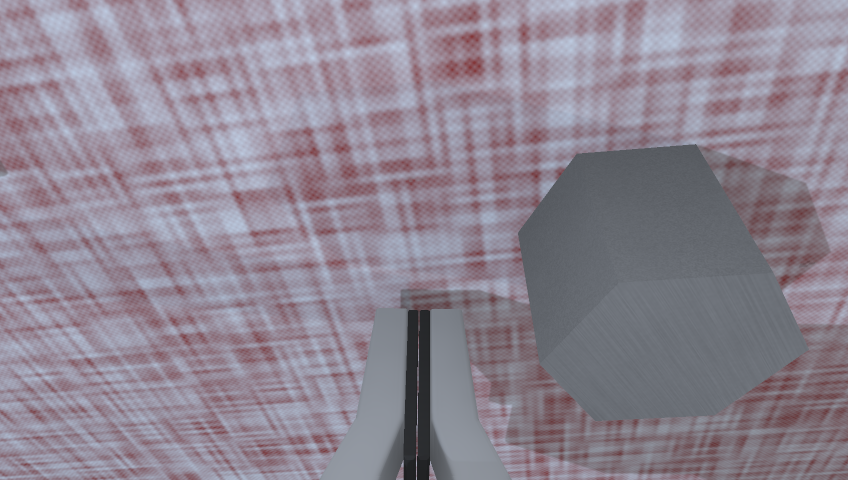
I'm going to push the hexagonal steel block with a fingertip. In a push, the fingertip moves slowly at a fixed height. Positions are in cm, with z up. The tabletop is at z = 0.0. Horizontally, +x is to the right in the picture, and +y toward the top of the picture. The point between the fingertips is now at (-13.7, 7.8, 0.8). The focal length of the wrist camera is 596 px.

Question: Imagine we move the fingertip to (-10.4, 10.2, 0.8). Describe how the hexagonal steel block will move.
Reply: It slides, and turns clockwise by about 15° (seen from above).

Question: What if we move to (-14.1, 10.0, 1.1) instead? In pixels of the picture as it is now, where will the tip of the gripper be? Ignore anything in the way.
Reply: (392, 275)
